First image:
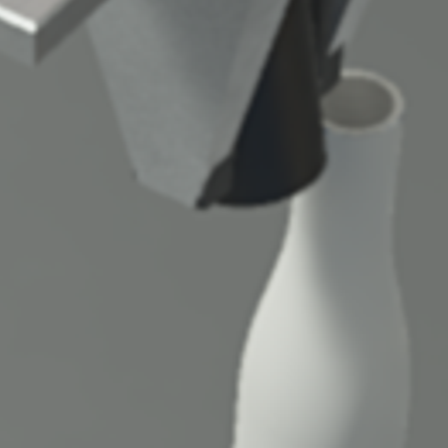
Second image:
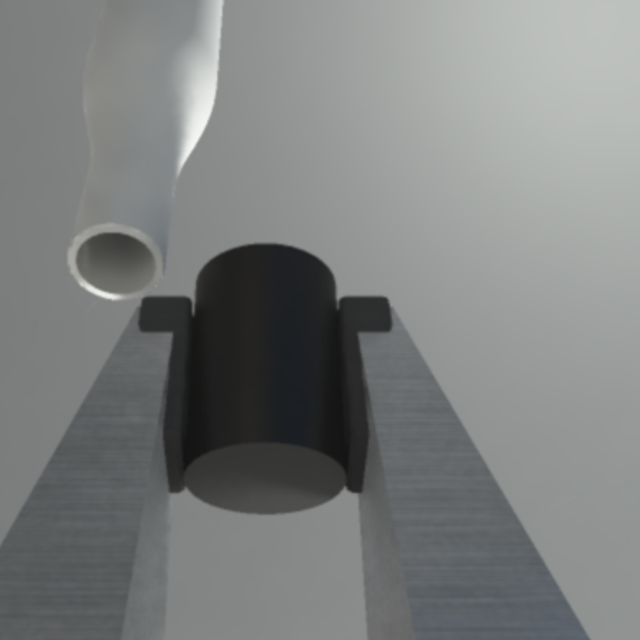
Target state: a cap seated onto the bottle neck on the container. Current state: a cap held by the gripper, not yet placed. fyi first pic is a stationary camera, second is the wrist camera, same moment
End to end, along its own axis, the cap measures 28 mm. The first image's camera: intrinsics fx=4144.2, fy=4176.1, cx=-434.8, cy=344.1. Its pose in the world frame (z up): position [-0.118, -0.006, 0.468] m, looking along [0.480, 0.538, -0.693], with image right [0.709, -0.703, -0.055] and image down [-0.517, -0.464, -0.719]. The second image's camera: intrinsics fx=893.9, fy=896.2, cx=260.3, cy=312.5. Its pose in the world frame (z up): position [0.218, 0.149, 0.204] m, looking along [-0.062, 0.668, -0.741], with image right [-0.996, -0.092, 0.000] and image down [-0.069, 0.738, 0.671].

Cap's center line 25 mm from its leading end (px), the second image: (265, 455)
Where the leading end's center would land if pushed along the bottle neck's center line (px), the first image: (252, 178)
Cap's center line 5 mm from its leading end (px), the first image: (249, 133)
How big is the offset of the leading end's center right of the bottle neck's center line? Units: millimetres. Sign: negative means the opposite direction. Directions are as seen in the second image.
20
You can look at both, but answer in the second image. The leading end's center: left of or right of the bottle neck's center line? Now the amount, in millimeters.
Right, 20 mm
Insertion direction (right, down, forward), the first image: [0.06, 0.72, 0.69]
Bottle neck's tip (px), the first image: (353, 101)
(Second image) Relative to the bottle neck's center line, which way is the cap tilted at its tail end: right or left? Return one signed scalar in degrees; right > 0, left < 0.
1.0
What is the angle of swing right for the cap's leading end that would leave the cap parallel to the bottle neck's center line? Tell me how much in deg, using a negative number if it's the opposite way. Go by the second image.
1.0
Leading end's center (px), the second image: (265, 287)
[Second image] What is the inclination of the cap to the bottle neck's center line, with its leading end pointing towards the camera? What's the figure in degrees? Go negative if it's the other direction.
11.6
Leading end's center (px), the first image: (253, 166)
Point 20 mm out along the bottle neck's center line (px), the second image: (95, 371)
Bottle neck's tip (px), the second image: (116, 264)
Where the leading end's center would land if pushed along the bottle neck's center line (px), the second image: (265, 277)
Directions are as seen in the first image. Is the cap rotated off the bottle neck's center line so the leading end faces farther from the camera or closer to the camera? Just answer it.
Closer
